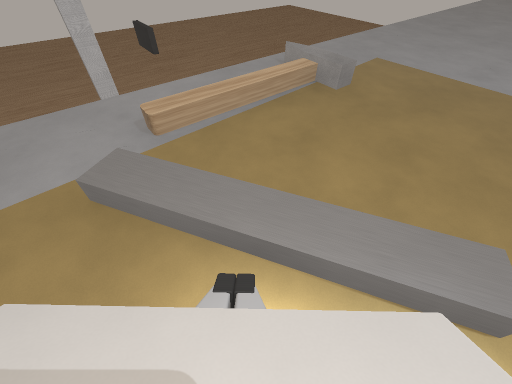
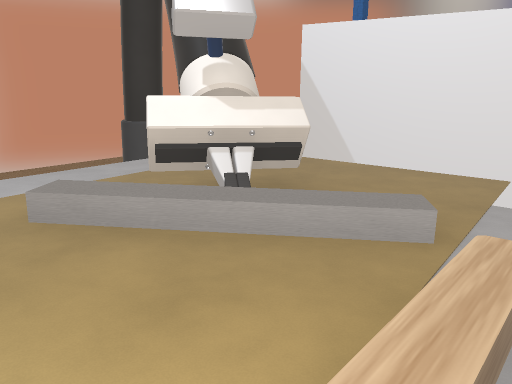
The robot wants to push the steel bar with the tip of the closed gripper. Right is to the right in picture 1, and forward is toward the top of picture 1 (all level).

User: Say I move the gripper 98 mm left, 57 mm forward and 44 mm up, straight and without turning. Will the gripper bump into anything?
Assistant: No.

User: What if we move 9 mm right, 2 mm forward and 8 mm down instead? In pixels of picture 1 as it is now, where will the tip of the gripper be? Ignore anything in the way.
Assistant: [252, 289]
